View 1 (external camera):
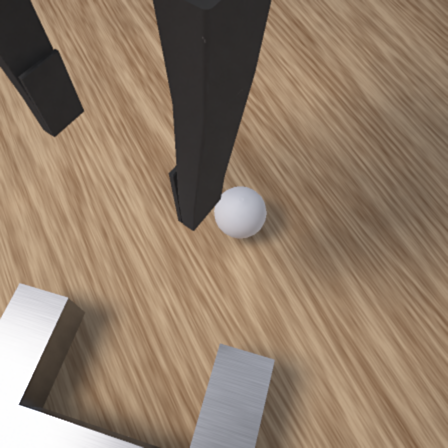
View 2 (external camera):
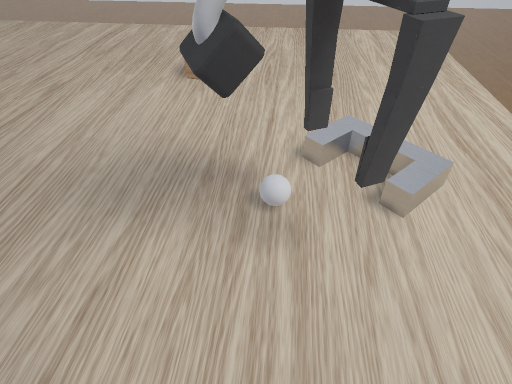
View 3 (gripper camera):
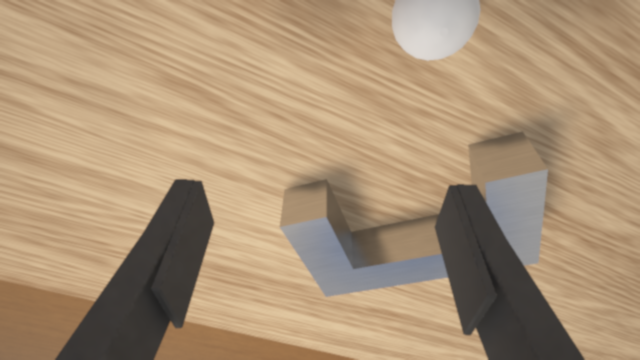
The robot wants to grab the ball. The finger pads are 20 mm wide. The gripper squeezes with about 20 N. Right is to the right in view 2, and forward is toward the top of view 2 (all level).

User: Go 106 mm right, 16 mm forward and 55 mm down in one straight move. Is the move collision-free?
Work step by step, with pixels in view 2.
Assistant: Path of the gripper's tip: (339, 151) to (435, 189)
Height above the table: 79 mm to 24 mm
After 114 mm, a finger hits the U-shaped solid steel part at (413, 163).
Answer: No.
